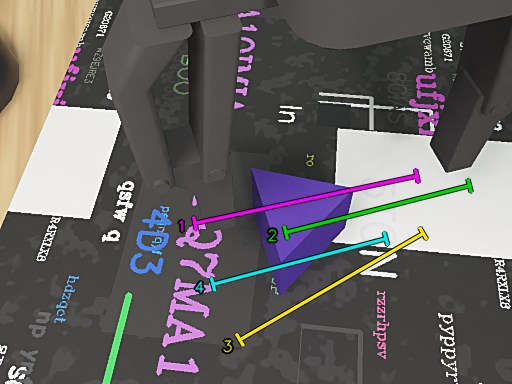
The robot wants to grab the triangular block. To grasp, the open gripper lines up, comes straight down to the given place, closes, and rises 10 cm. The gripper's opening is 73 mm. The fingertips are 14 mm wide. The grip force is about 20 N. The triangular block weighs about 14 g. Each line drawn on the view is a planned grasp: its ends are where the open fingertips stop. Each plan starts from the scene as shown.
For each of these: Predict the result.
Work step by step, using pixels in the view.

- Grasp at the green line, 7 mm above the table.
Open fingertips: [285, 232] and [469, 185]
Way in: a finger hits the triangular block at [269, 225].
Answer: A finger hits the triangular block on the way in.

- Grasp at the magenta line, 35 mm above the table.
Open fingertips: [194, 223] and [416, 176]
Way in: clear.
Between the pads: nothing. They close 8 mm short of it.
Answer: The fingers miss it, and close on air.
